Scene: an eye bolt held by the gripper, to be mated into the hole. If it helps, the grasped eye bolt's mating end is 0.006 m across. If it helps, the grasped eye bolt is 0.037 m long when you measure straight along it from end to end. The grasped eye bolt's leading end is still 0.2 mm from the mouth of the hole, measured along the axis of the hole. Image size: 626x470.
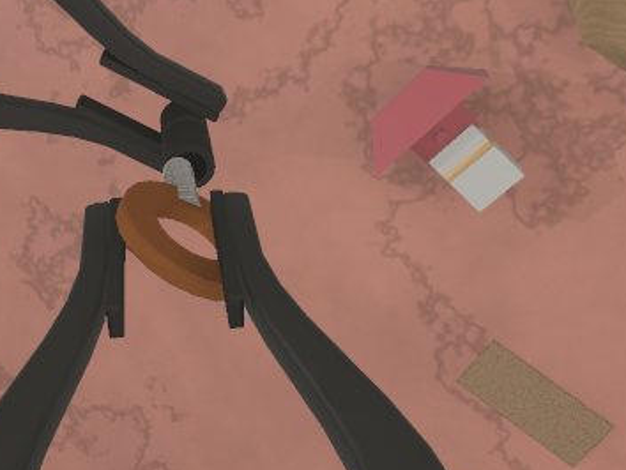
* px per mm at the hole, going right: 5.0
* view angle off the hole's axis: 30°
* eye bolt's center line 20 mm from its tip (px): (187, 226)

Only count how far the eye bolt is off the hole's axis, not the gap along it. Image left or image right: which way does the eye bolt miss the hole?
Image left

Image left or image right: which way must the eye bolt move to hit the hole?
Image right
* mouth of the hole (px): (189, 167)
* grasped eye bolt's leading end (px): (177, 169)
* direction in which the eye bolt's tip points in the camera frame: [-0.08, -0.44, 0.90]
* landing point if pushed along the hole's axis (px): (177, 169)
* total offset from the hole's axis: 2.5 mm
